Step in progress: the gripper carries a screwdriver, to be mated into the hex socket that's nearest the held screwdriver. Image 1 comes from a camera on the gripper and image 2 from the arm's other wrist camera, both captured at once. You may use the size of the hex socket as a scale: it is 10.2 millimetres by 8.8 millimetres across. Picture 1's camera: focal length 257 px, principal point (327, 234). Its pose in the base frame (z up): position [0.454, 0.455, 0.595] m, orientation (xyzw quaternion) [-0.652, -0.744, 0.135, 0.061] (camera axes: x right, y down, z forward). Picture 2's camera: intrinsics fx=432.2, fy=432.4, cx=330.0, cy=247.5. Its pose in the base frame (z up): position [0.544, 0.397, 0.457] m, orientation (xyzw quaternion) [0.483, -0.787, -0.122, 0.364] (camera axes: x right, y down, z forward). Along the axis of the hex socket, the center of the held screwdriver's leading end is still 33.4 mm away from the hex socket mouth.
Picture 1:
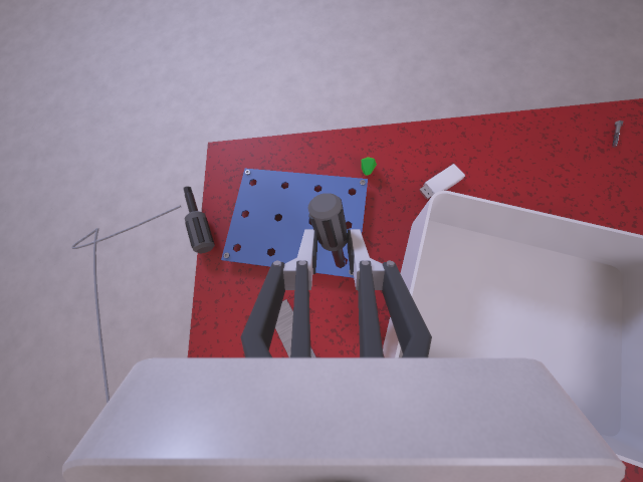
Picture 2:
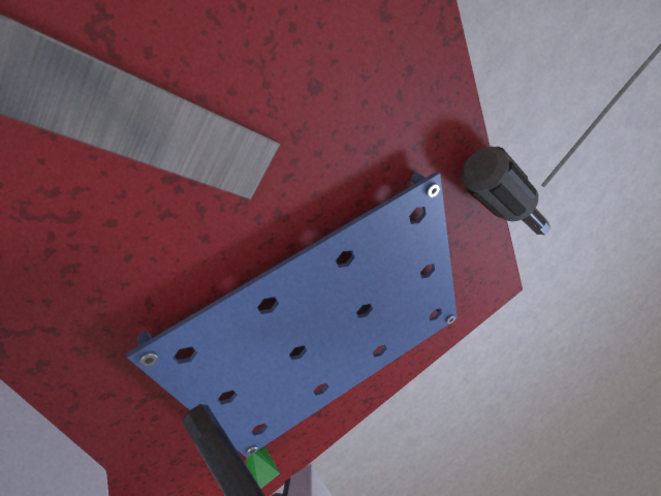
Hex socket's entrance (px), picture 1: (343, 261)
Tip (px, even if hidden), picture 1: (340, 264)
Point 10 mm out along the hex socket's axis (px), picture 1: (342, 259)
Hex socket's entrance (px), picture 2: (185, 355)
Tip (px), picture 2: (194, 411)
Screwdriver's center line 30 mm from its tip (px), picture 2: (241, 488)
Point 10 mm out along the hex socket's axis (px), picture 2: (190, 373)
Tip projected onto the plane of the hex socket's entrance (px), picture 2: (174, 344)
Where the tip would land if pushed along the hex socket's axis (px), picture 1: (341, 269)
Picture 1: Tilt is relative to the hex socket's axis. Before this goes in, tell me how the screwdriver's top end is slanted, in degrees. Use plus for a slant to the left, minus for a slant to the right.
+5°
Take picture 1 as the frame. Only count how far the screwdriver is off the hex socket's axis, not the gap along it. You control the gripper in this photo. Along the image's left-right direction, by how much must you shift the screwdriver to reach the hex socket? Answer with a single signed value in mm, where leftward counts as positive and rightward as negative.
-1 mm
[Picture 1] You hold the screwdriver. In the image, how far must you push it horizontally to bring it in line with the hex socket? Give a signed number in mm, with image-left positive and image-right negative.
-1 mm
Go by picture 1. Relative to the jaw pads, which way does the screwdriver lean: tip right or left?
Right
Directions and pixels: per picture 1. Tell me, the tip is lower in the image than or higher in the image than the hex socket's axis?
Lower
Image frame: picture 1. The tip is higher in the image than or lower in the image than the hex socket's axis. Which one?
Lower
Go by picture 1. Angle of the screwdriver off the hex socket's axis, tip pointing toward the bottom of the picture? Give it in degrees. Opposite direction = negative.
19
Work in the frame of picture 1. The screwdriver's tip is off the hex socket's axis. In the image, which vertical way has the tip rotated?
Down
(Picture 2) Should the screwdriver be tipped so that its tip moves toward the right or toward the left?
Its tip should move toward the right.
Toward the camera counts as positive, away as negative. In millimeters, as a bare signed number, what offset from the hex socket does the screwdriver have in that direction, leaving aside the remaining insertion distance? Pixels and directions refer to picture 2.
8
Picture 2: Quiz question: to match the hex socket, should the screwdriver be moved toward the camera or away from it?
Away from it
